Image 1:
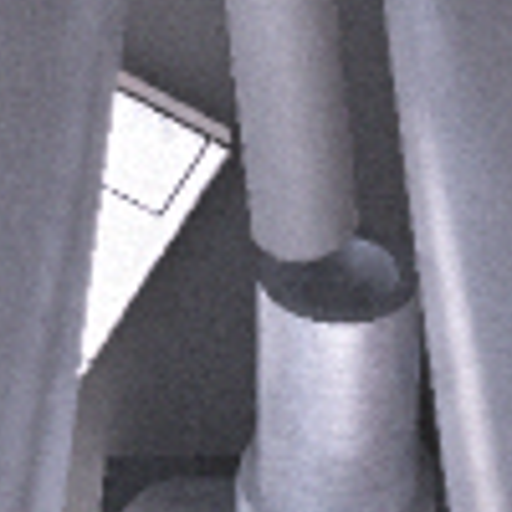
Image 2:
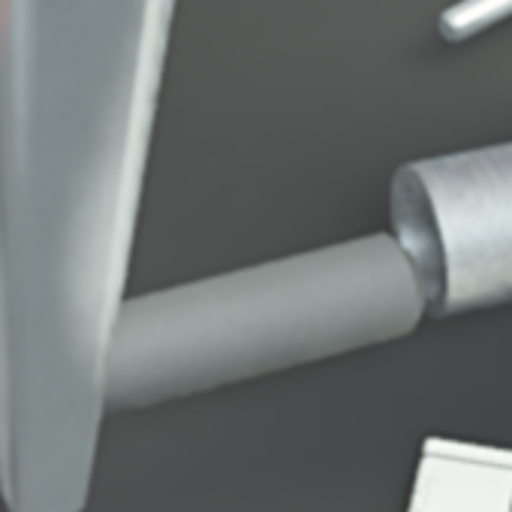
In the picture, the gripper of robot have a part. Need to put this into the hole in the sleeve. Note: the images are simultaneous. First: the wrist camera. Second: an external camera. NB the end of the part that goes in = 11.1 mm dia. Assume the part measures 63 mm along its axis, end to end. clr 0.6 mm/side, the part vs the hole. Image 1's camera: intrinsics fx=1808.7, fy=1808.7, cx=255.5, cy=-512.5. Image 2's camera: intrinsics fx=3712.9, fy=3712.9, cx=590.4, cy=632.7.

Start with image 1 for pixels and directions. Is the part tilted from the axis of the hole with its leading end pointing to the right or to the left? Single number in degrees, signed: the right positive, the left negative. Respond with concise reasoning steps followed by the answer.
Leading end at (306, 239)
20 mm back along its center line: (287, 66)
If it were straight, that would be at (307, 62)
The difference has a component of 19.5 px to the left
At about 9.87 px/mm, that's 19.5 / 9.87 = 2.0 mm
Its rear end leans asin(2.0 / 20) = 6° that way, so its leading end points to the right
Final answer: 6
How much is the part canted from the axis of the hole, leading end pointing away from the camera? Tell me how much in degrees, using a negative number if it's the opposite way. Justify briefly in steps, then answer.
Leading end at (306, 239)
20 mm back along its center line: (287, 66)
If it were straight, that would be at (307, 62)
The difference has a component of 3.9 px nearer to the camera
At about 5.02 px/mm, that's 3.9 / 5.02 = 0.8 mm
Its rear end leans asin(0.8 / 20) = 2° that way, so its leading end points further from the camera
Final answer: 2
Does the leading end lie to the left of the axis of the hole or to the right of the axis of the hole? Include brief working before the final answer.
Leading end at (306, 239), hole at (339, 272)
Gap along the axis ≈ 2.5 mm
Pushed straight in, it lands at (306, 260)
Its miss has a component of 33.0 px to the left
Scale that way ≈ 9.67 px/mm
Offset = 33.0 / 9.67 = 3.4 mm
Final answer: Left
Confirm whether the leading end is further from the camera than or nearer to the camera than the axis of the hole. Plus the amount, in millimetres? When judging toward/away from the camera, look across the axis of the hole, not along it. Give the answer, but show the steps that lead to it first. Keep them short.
Image 1: leading end at (306, 239), hole at (339, 272)
Image 2: leading end at (408, 279), hole at (419, 241)
Let g be the gap along the axis, d the offset away from image 1's camera, and s the offset to the right in image 1
s ≈ -3.4 mm
In image 1 it looks 3.0 mm out along the axis: 0.82 g + 0.57 d + 0.01 s = 3.0
In image 2 it looks 3.7 mm across the axis (down is positive): 0.68 d - 0.73 s = 3.7
Solving: g = 2.5 mm, d = 1.8 mm
Final answer: 1.8 mm further
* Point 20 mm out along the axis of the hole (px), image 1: (341, 94)
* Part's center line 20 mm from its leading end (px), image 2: (240, 325)
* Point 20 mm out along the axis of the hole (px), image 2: (244, 278)
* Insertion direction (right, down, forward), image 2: [0.91, -0.23, 0.33]
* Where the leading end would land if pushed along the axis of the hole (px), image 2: (429, 275)
